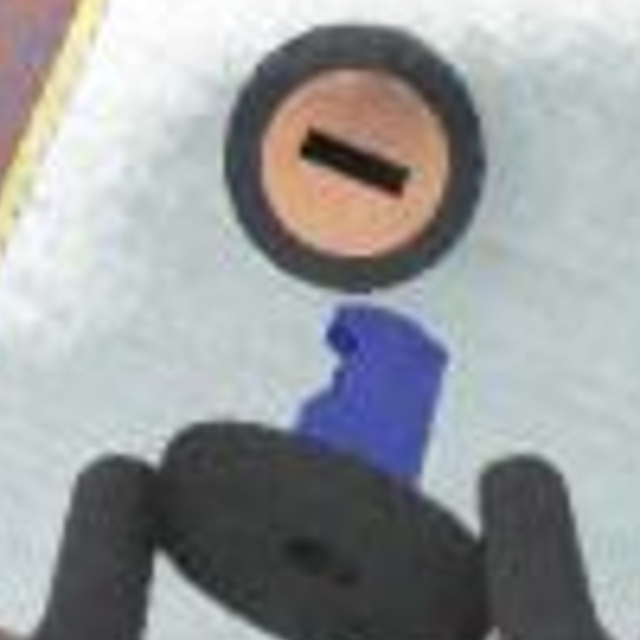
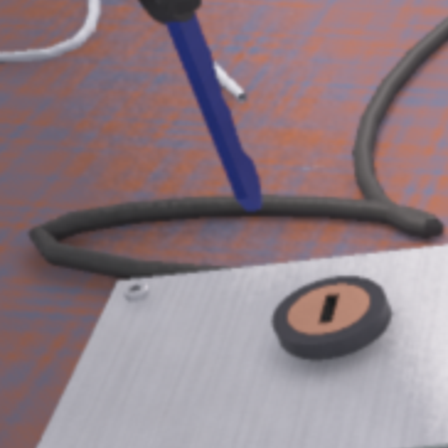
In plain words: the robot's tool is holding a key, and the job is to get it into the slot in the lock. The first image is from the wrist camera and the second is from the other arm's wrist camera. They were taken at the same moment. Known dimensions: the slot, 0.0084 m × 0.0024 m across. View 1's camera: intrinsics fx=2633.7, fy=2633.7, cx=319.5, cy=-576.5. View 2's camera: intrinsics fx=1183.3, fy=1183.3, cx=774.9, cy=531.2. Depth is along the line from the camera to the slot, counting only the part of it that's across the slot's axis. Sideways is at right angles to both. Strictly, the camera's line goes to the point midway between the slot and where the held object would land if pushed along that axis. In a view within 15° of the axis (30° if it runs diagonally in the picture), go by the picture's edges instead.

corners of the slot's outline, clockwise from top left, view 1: (308, 125), (413, 169), (400, 200), (295, 155)
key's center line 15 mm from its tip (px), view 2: (217, 110)
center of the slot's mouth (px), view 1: (354, 162)

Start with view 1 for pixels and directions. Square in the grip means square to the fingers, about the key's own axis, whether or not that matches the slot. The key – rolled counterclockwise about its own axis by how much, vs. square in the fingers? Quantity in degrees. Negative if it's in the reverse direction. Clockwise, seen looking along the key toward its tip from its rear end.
-21.7
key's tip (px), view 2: (255, 206)

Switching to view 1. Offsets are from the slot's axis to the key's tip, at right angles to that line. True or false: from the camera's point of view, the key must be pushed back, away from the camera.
False

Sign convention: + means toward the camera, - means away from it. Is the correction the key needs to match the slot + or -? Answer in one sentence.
The correction is +.
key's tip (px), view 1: (392, 326)

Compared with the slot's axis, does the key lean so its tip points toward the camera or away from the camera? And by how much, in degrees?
away, 2.7°

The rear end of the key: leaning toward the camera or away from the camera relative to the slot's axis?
toward
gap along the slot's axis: 0.022 m
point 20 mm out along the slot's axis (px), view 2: (286, 205)
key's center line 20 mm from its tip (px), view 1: (360, 430)
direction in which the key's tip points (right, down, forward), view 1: [0.12, 0.04, 0.99]
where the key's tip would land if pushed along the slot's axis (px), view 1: (384, 222)
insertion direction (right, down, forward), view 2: [0.06, 0.68, 0.73]
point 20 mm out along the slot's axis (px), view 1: (358, 247)

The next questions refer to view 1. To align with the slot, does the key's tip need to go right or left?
left
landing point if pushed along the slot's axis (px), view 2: (306, 324)
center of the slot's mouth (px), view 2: (329, 308)

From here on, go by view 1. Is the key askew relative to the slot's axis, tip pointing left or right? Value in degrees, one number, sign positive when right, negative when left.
6.7

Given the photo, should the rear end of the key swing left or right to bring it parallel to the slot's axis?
right
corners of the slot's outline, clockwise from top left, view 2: (325, 295), (339, 293), (332, 322), (317, 324)

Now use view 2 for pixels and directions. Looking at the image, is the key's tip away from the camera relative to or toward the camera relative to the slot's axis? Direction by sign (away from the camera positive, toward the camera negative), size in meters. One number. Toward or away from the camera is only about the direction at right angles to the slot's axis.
-0.002
